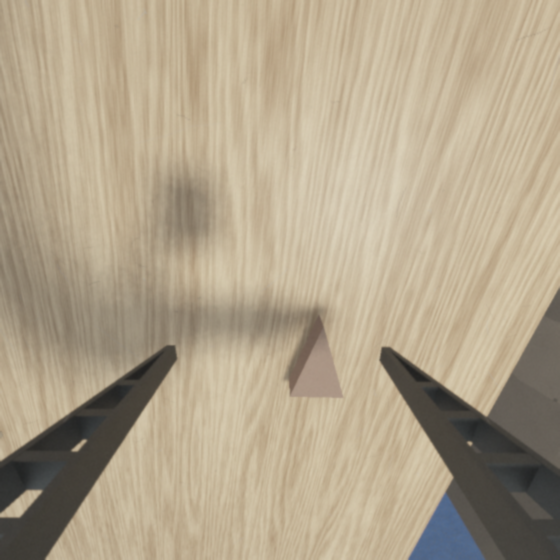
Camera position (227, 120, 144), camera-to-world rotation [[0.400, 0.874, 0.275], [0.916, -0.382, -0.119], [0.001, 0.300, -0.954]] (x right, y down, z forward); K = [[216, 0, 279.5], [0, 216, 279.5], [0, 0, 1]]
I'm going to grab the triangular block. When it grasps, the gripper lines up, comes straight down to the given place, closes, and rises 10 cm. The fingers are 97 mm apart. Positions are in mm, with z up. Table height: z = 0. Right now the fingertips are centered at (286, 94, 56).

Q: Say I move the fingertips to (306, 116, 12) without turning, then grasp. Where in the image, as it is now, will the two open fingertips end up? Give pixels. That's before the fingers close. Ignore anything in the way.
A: (249, 324) and (391, 325)

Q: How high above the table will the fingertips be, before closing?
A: 12 mm

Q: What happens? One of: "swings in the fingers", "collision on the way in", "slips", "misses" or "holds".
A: holds
